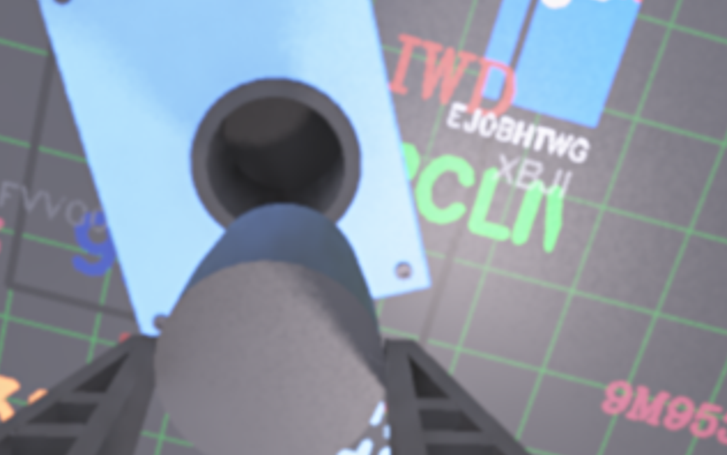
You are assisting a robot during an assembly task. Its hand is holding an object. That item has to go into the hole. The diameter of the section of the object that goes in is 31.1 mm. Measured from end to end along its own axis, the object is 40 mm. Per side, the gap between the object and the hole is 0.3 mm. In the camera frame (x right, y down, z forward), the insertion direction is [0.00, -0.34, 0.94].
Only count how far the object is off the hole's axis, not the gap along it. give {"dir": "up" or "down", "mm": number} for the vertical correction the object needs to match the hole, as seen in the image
{"dir": "up", "mm": 5.5}

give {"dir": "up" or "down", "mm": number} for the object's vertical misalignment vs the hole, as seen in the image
{"dir": "down", "mm": 5.5}

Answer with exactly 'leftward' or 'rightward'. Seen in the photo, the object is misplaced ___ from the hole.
rightward

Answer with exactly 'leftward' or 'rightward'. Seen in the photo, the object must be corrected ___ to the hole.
leftward

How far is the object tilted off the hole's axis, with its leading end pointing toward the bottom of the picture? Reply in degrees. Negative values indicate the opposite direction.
0.0

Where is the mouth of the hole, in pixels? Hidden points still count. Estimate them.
(275, 166)

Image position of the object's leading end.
(284, 278)

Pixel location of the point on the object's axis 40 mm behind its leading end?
(270, 369)

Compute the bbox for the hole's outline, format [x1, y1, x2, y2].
[206, 96, 345, 232]

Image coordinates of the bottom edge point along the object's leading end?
(285, 348)

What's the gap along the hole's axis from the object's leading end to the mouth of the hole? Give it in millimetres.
Hard to tell from nearly end-on: probably 54 to 81 mm. A side view would help.

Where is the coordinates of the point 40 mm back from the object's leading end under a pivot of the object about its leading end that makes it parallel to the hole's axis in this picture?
(270, 369)

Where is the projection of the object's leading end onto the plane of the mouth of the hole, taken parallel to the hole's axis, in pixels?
(298, 189)
